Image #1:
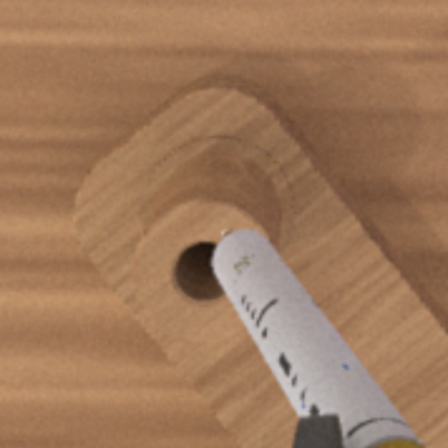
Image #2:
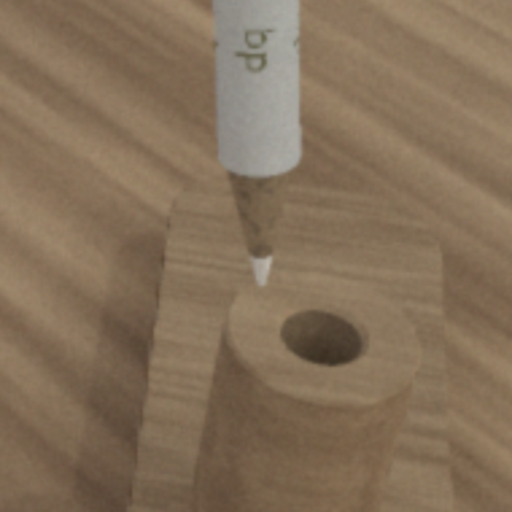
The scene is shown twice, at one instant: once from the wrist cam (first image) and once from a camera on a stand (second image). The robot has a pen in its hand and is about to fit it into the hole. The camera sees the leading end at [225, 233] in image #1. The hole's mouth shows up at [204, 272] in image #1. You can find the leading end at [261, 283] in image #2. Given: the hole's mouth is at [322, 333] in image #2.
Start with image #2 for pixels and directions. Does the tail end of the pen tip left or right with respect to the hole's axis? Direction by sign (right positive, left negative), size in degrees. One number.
-10
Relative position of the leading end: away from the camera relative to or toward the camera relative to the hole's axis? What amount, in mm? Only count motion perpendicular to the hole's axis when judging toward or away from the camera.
4.6 mm toward
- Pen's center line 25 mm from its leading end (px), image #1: [258, 283]
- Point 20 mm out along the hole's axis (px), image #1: [194, 318]
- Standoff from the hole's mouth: 8.5 mm
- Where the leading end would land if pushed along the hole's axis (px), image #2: [248, 347]
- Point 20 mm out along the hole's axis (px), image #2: [359, 177]
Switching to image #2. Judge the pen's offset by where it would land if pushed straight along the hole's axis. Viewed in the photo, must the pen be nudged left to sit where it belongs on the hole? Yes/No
No
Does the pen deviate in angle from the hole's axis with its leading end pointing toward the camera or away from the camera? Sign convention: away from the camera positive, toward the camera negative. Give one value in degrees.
-5
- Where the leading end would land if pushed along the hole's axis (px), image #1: [228, 216]
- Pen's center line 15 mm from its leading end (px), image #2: [258, 148]
